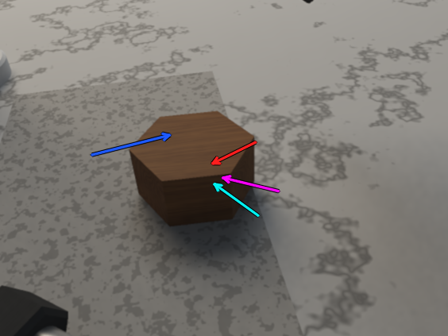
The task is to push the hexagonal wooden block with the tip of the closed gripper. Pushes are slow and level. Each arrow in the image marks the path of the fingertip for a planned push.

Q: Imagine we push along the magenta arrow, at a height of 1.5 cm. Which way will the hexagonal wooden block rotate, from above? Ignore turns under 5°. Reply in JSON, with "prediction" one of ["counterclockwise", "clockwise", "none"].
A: {"prediction": "none"}
